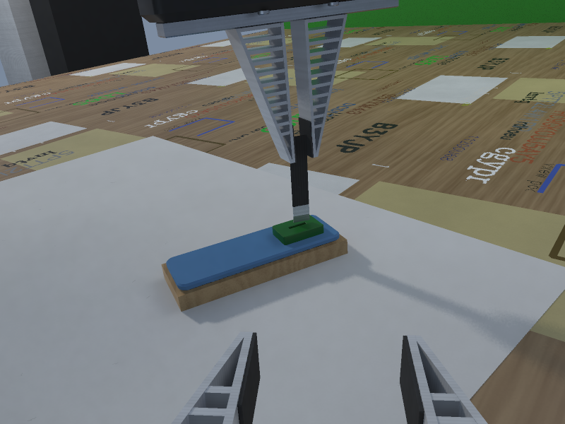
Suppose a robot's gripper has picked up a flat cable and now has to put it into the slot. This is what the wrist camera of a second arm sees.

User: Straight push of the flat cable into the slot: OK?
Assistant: Not yet. Swing the flat cable's rear end 6° away from the camera, pivoting on its tip. Roll it 13° counterclockwise, as seen from its rear end. Move the flat cable 2.4 mm left and 2.4 mm toward the camera. Then push it straight in.

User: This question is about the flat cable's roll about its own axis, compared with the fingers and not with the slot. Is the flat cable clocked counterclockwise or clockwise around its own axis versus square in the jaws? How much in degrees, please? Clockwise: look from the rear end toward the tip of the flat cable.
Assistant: Can't tell exactly from this view: probably between 37° clockwise and 9° clockwise. I'd look again from closer, or from another side.
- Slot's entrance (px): (297, 225)
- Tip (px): (301, 220)
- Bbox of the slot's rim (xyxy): [288, 222, 306, 228]
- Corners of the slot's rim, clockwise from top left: (288, 227), (304, 222), (306, 223), (290, 228)
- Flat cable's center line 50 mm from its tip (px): (297, 137)
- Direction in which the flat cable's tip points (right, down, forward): [0.06, 0.86, 0.51]
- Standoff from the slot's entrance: 1.3 mm
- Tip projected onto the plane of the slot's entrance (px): (301, 223)
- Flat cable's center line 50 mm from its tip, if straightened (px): (294, 134)
